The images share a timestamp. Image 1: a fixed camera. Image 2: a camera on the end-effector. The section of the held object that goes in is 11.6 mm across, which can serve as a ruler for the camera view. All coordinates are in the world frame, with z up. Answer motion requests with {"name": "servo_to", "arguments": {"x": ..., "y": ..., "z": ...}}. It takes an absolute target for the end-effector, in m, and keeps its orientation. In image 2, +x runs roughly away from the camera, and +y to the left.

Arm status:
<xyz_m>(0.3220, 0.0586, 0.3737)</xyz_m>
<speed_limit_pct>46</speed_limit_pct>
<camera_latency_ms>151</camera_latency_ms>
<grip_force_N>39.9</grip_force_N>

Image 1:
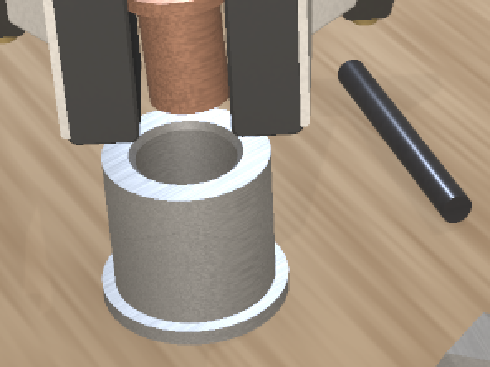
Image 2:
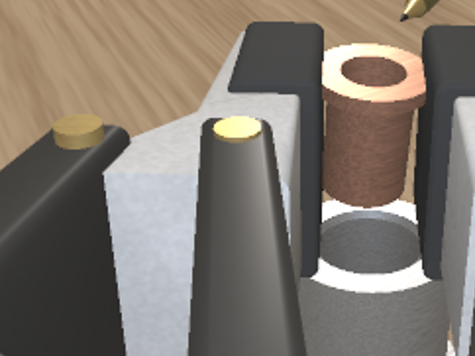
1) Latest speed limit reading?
46%

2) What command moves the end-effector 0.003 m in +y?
{"name": "servo_to", "arguments": {"x": 0.3220, "y": 0.0616, "z": 0.3737}}
